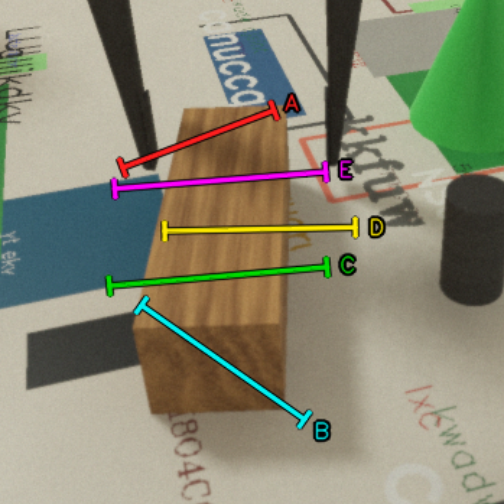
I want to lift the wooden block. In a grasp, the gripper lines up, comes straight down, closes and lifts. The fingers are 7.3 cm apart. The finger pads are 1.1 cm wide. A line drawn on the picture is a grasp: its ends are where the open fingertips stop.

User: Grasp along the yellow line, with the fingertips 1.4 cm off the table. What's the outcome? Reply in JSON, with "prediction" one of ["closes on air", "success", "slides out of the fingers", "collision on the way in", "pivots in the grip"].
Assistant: {"prediction": "success"}
